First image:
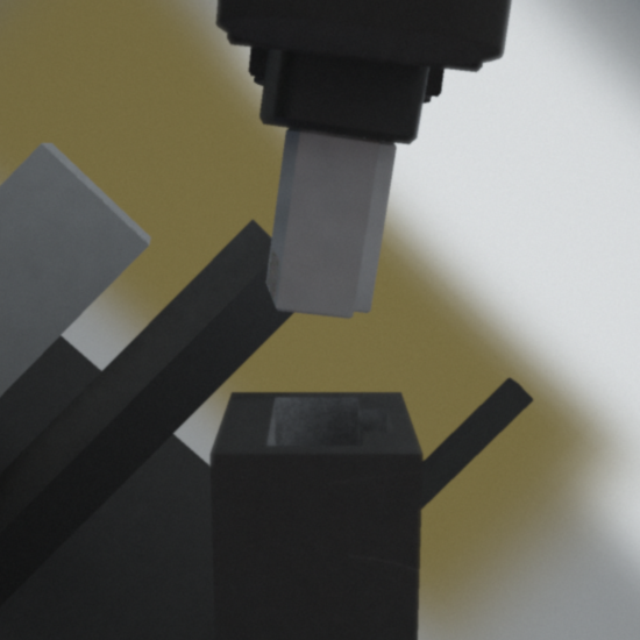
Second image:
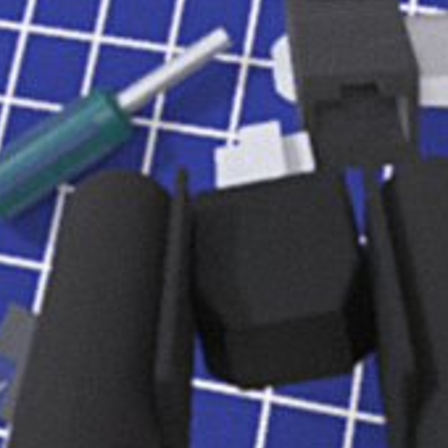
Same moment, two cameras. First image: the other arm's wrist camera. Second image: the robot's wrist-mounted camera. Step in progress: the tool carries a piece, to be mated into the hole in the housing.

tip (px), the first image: (306, 301)
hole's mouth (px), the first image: (316, 419)
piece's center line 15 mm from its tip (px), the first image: (330, 133)
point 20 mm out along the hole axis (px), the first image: (316, 157)
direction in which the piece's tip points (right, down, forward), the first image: [-0.14, 0.96, 0.22]
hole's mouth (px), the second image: (361, 121)
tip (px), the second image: (265, 163)
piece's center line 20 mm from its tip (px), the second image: (275, 242)
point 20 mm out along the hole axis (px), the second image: (380, 213)
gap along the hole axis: 7.1 mm
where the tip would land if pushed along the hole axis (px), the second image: (263, 132)
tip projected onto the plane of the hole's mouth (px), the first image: (306, 376)
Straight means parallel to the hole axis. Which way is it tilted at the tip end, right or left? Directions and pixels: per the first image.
left
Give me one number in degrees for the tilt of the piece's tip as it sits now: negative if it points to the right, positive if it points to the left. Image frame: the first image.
+8°
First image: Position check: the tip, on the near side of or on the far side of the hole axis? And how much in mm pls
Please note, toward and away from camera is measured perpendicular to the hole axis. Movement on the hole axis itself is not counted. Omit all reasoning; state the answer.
12.9 mm to the far side
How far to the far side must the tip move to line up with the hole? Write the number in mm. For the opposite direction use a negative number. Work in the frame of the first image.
-12.9
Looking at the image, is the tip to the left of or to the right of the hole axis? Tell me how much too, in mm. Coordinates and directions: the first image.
0.9 mm left
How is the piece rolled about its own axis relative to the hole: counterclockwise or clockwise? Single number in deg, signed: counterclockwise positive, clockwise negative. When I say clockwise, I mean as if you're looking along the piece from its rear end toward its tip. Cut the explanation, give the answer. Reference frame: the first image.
8
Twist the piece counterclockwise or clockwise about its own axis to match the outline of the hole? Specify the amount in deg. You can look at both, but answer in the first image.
8° clockwise
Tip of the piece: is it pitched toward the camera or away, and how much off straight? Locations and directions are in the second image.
Away, 8°
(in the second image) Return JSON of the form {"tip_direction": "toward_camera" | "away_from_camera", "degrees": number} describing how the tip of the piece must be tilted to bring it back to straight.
{"tip_direction": "toward_camera", "degrees": 8}
